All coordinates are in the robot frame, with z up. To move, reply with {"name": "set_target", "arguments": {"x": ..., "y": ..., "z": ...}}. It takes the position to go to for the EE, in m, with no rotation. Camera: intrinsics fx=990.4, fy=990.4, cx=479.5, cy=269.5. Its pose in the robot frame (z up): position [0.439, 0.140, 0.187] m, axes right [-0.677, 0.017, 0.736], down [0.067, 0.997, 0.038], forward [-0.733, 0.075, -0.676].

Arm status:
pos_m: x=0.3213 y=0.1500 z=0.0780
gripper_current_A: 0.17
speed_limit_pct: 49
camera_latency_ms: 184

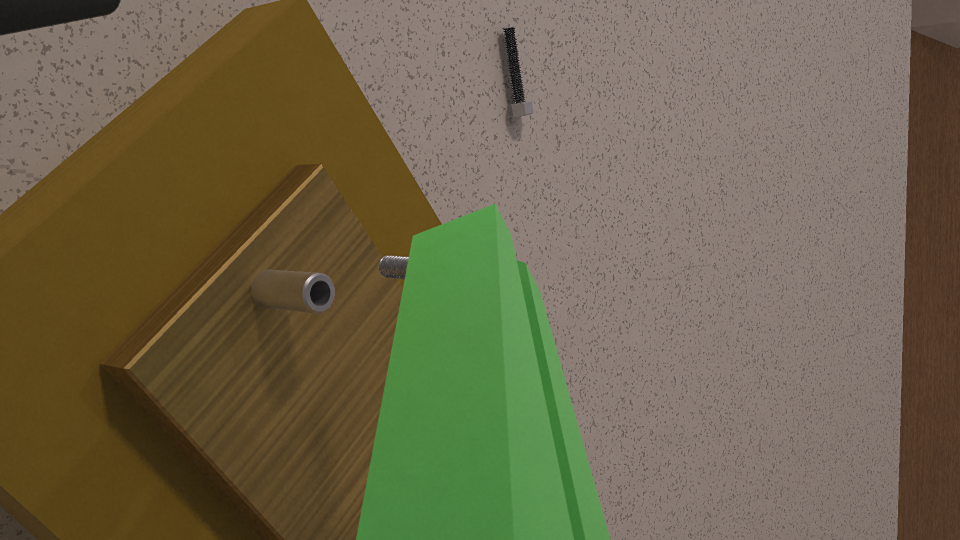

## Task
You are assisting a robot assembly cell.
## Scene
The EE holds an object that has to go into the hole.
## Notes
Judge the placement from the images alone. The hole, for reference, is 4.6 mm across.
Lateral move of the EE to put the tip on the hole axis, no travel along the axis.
{"name": "set_target", "arguments": {"x": 0.3271, "y": 0.1548, "z": 0.0780}}

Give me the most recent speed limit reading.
49%

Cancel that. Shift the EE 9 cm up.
{"name": "set_target", "arguments": {"x": 0.3213, "y": 0.1500, "z": 0.1680}}
